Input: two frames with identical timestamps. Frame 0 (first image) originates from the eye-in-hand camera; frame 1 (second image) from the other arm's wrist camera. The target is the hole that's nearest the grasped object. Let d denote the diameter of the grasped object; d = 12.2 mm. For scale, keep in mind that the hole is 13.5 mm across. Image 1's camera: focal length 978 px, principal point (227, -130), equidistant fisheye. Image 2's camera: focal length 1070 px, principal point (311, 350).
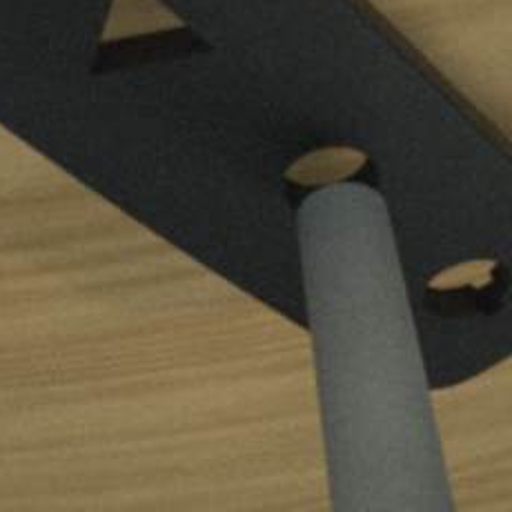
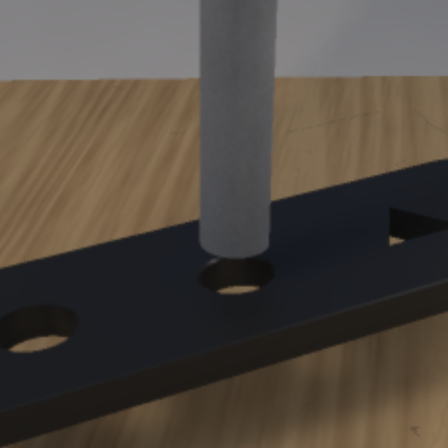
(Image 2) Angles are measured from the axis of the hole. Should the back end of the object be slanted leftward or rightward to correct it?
It should be slanted leftward.

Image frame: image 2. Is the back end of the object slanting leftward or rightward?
It slants rightward.

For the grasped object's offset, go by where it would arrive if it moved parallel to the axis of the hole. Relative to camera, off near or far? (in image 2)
Near
